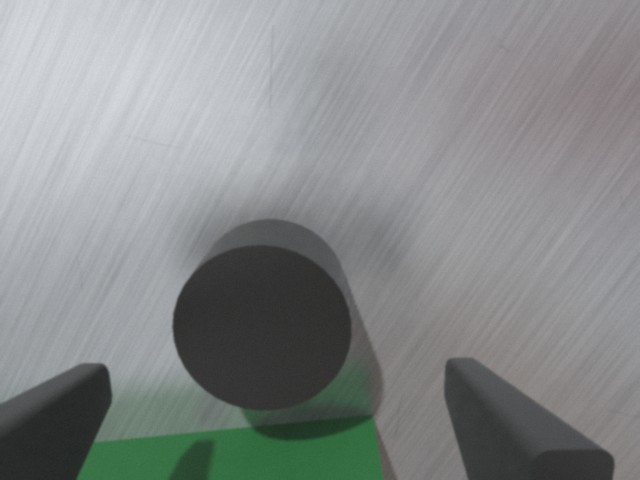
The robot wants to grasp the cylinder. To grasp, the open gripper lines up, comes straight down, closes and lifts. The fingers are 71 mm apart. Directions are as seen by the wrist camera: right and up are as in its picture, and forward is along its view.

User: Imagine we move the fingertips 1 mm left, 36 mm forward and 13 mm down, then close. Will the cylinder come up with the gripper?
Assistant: No.
